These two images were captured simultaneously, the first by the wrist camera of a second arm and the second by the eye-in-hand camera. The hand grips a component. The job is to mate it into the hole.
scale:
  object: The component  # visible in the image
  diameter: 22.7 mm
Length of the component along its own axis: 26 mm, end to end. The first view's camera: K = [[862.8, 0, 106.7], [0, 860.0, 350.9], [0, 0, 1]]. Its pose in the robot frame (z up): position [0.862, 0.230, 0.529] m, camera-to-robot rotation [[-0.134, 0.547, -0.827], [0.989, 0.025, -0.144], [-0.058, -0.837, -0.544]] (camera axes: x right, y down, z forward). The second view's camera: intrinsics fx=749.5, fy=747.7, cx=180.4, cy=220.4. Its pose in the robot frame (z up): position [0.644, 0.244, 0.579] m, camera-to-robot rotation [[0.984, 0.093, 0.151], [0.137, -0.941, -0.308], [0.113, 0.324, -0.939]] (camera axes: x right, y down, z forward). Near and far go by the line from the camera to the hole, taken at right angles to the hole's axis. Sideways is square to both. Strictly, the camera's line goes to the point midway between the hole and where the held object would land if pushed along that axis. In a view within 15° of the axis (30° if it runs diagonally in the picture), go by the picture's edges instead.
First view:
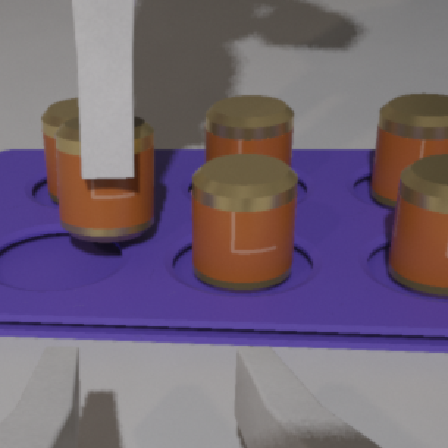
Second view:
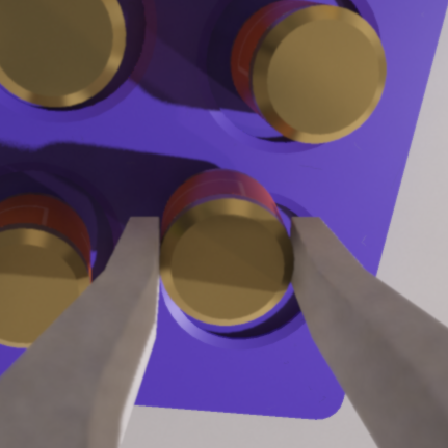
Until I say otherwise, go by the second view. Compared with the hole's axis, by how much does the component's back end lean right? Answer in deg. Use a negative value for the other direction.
-5
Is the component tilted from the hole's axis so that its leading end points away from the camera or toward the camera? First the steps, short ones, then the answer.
Leading end at (219, 222)
20 mm back along its center line: (225, 256)
If it were straight, that would be at (238, 259)
The difference has a component of 8.4 px toward the camera
At about 5.3 px/mm, that's 8.4 / 5.3 = 1.6 mm
Its back end leans asin(1.6 / 20) = 5° that way, so its leading end points away from the camera
Answer: Away
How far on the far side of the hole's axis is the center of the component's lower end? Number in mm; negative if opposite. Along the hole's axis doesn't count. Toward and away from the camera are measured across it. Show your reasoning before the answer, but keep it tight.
The second view: leading end at (219, 222), hole at (246, 273)
The first view: leading end at (107, 229), hole at (55, 254)
Let g be the gap along the axis, d the offset away from the second view's camera, and s the offset to the right in the second view
s ≈ -0.2 mm
In the second view it looks -11.3 mm out along the axis: 0.43 g + 0.9 d = -11.3
In the first view it looks 5.0 mm out along the axis: 0.9 g - 0.16 d - 0.41 s = 5.0
Solving: g = 3.0 mm, d = -14.0 mm
Answer: -14.0
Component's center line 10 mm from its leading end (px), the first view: (106, 188)
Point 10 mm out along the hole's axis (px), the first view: (51, 216)
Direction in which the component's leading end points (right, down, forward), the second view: [0.00, -0.29, 0.96]
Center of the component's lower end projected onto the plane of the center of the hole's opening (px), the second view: (217, 217)
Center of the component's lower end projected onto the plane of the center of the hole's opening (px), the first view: (108, 240)
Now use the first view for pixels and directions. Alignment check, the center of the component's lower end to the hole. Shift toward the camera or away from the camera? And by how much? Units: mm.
Toward, 5.6 mm
